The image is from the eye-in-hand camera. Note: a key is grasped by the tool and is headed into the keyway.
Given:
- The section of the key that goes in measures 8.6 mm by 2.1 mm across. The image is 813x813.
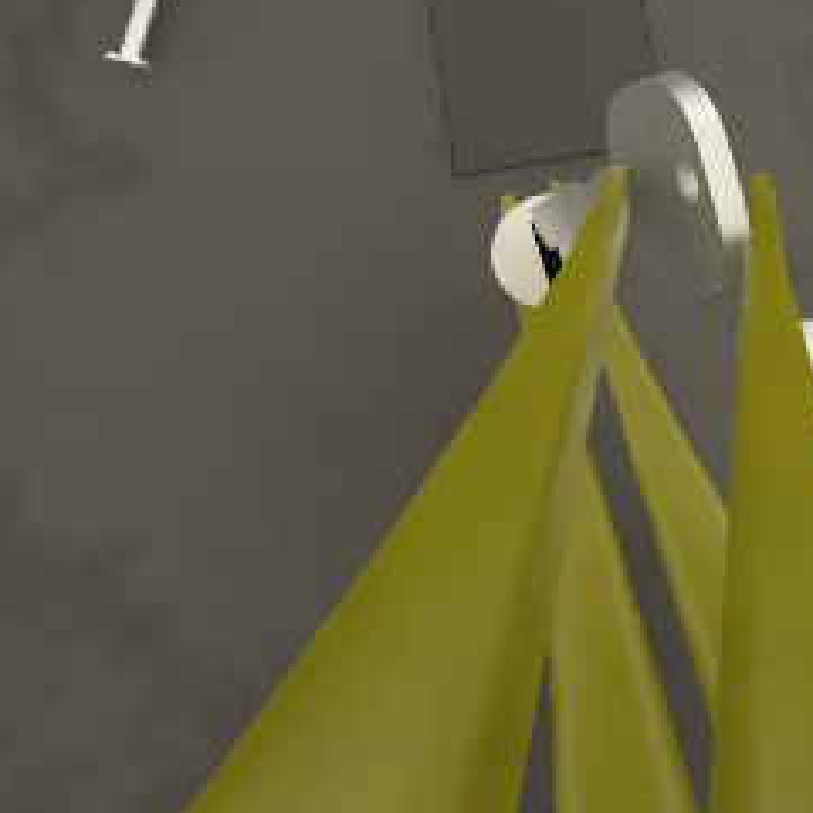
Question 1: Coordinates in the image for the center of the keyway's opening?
(548, 251)

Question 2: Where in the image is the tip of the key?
(540, 215)

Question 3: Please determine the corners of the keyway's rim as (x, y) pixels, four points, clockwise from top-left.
(529, 221), (548, 215), (568, 281), (549, 287)

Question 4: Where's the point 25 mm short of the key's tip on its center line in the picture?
(611, 198)

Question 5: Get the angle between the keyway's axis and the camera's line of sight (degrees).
0.3 deg

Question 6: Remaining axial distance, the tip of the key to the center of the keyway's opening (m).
Hard to tell when looking along the axis: about 0.0000 to 0.0070 m. A look from the side would help.

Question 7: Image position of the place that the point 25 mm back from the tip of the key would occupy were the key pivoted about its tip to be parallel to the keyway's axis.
(538, 208)

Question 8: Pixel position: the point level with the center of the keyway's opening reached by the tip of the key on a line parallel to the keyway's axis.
(540, 215)

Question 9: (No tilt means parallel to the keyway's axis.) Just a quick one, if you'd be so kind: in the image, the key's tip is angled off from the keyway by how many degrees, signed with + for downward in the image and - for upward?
+2.6°

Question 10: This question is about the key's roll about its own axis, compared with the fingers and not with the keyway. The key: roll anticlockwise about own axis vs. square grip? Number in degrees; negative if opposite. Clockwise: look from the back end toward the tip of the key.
21.3

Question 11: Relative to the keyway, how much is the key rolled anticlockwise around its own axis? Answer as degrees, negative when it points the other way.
-1.2

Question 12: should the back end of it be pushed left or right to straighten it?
left

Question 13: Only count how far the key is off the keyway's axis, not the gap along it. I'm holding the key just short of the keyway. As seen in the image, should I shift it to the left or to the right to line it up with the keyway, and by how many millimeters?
To the right, 1.3 mm

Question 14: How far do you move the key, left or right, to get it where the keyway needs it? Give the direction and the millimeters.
1.3 mm right

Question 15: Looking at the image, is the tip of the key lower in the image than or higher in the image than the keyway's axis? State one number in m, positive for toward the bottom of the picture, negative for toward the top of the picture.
-0.0045

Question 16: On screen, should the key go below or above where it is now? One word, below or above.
below
